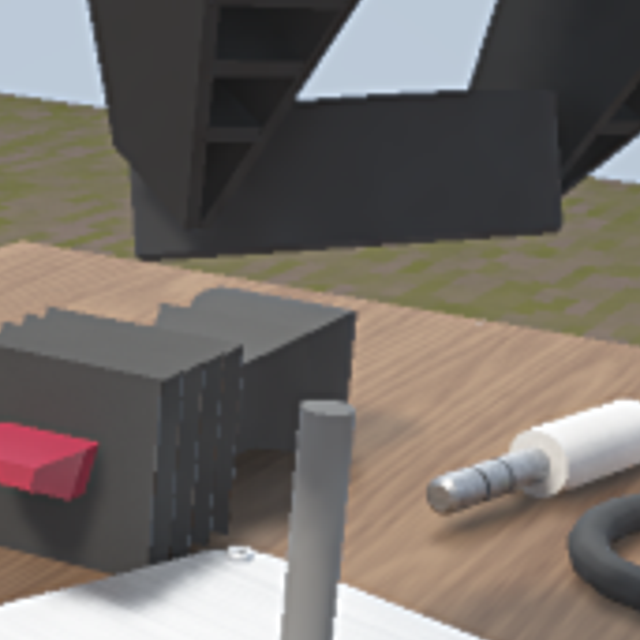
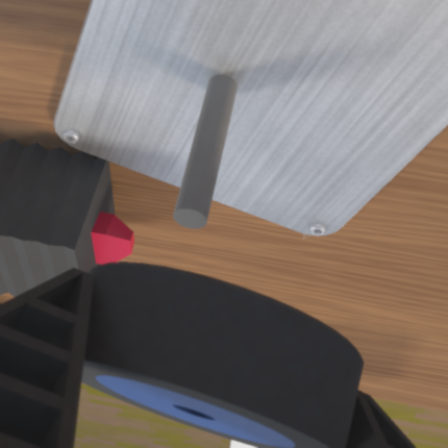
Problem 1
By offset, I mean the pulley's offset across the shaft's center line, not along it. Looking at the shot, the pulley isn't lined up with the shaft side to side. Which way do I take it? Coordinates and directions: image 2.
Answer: Left
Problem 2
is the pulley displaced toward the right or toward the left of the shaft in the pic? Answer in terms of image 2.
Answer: toward the right
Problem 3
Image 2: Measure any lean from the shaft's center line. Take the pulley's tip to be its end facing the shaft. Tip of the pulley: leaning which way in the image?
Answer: Right
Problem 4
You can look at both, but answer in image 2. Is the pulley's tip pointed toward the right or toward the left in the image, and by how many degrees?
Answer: Toward the right, 6°
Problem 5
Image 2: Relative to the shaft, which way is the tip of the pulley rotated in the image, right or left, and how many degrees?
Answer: Right, 6 degrees
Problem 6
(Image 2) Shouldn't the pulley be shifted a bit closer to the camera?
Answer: No
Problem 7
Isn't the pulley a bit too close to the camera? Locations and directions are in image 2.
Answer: Yes
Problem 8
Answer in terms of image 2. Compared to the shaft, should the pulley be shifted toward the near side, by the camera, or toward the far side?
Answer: Toward the far side, 5.4 mm.
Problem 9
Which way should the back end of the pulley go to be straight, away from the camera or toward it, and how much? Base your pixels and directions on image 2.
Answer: Toward the camera, 13 degrees.
